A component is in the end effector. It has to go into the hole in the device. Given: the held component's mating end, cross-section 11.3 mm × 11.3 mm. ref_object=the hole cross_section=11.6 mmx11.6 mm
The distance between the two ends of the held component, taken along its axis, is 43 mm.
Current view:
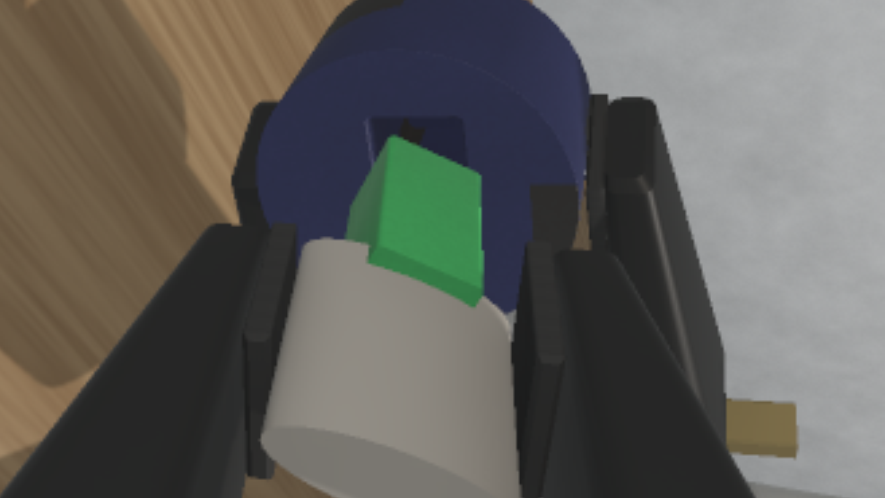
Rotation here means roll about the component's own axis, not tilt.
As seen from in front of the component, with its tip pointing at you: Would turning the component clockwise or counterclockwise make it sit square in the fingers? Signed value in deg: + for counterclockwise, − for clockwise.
-23
